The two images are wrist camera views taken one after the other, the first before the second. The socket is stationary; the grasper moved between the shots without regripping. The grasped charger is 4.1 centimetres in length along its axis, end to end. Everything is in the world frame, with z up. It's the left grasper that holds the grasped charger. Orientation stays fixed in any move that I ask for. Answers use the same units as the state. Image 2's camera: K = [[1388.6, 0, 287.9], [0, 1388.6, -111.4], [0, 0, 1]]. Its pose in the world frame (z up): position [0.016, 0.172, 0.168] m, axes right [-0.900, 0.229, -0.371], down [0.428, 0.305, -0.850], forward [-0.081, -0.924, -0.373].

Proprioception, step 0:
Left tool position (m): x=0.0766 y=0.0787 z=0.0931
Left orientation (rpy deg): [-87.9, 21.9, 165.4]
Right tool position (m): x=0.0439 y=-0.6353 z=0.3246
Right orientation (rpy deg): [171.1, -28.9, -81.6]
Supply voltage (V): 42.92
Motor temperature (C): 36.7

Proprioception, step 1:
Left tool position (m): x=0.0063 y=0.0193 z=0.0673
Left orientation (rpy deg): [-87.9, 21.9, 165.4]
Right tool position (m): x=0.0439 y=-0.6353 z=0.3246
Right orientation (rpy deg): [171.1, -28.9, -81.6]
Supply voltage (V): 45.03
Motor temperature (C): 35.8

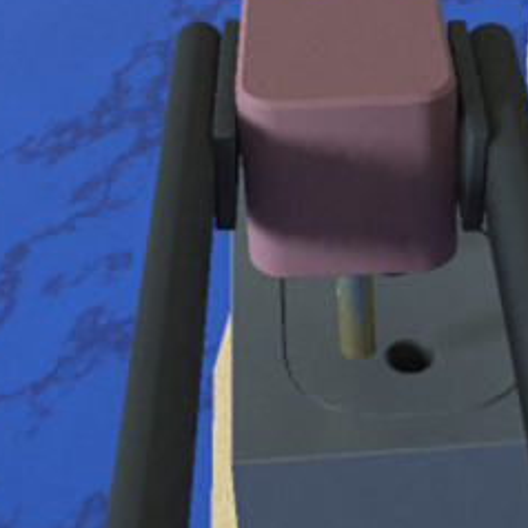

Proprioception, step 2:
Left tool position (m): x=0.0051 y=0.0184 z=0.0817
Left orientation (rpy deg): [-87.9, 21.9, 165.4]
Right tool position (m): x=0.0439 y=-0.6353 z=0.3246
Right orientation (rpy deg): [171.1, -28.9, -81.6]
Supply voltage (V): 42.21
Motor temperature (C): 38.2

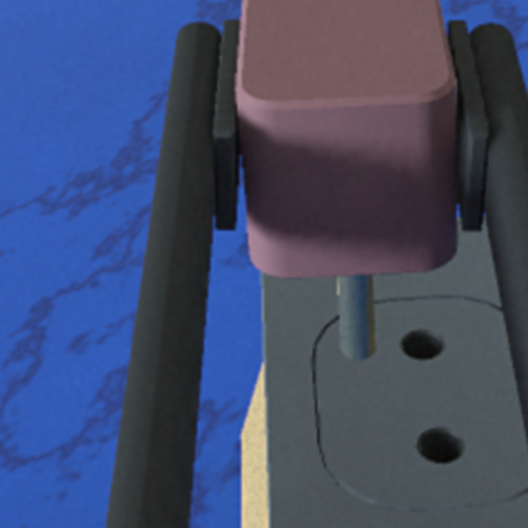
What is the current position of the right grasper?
x=0.0439 y=-0.6353 z=0.3246
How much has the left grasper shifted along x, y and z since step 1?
x=-0.0012 y=-0.0009 z=0.0144
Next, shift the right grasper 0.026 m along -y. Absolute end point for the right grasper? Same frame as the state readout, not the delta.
x=0.0439 y=-0.6613 z=0.3246
